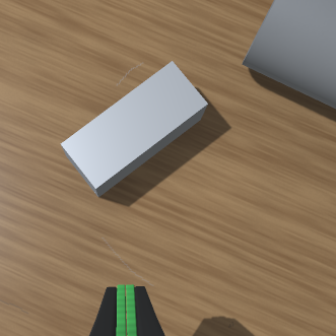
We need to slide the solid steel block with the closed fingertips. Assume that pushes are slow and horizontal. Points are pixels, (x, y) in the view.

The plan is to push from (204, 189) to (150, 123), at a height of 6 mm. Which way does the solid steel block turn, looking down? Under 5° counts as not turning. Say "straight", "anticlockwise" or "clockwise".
anticlockwise
